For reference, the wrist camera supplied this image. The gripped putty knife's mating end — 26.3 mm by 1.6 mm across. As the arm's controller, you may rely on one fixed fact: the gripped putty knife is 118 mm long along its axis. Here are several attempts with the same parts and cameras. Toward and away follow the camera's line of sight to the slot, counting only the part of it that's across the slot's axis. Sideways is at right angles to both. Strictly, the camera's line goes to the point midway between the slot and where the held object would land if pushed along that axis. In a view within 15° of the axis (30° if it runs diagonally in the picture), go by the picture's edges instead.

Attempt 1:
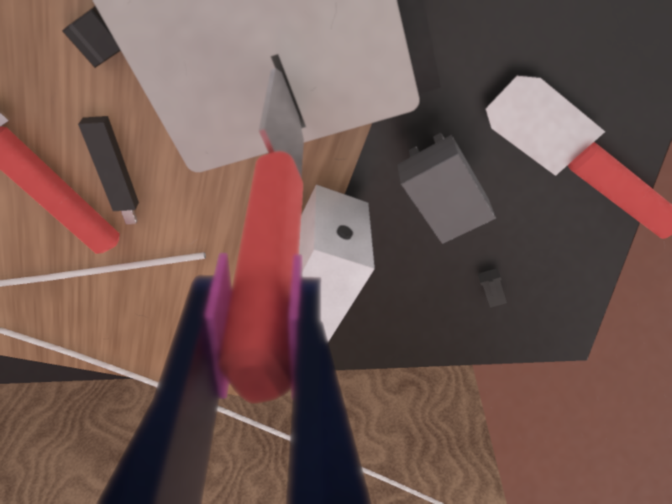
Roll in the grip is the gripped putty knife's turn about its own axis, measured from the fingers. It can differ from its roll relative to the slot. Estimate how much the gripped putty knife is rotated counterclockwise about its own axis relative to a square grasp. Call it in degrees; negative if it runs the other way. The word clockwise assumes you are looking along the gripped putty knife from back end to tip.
19.4

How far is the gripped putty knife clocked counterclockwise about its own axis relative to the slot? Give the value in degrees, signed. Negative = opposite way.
0.0

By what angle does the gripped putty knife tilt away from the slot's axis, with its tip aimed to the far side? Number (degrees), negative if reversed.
0.1

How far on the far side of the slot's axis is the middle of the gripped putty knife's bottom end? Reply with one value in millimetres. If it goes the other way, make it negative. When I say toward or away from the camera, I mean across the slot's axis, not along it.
0
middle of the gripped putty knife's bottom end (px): x=289, y=95
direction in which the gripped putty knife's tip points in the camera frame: [-0.01, -0.65, 0.76]

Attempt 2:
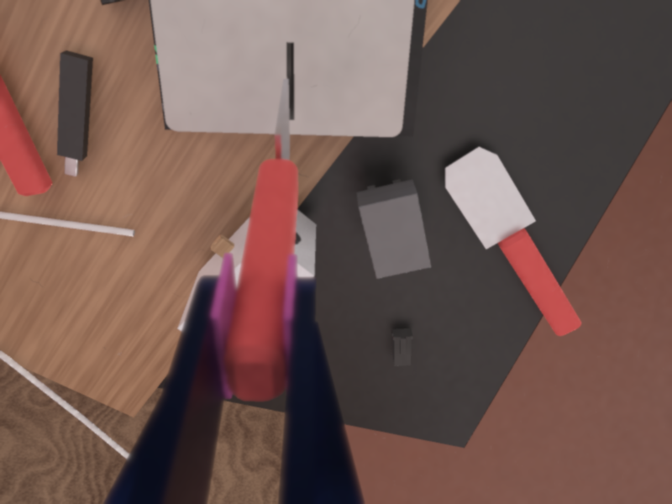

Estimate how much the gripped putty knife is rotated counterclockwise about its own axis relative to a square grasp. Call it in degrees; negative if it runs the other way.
0.0

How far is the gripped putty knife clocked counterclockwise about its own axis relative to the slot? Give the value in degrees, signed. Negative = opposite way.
0.0

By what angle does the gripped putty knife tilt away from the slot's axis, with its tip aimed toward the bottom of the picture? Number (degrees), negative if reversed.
-7.5

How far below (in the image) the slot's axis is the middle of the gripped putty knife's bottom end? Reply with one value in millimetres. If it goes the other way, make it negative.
6
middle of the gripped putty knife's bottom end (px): x=288, y=108
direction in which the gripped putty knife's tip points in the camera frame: [-0.02, -0.61, 0.79]

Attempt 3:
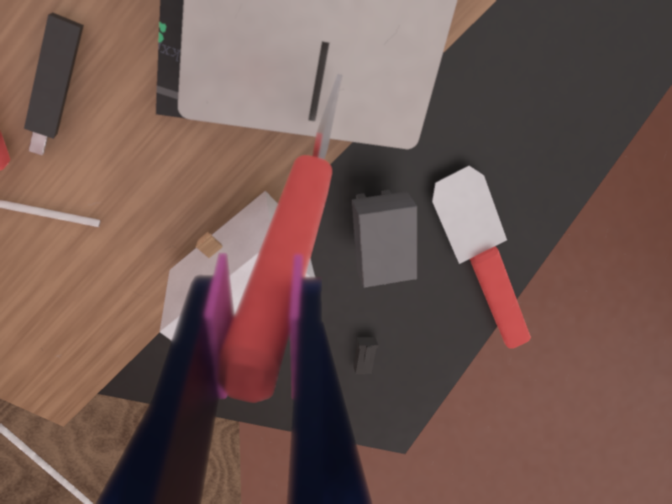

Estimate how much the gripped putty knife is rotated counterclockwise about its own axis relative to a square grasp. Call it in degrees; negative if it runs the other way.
-8.6

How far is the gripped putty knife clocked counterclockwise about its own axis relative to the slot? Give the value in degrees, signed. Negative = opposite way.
0.8

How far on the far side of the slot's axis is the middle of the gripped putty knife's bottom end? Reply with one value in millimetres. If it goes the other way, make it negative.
6
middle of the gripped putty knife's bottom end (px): x=335, y=102
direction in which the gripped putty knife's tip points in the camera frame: [0.14, -0.62, 0.77]
